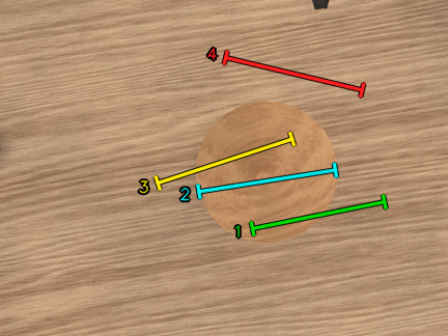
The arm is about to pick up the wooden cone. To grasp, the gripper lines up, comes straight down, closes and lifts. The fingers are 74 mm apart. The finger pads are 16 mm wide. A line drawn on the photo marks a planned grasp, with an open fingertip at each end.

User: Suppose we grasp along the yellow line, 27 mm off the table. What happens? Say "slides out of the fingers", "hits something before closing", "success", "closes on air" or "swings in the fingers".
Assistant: slides out of the fingers
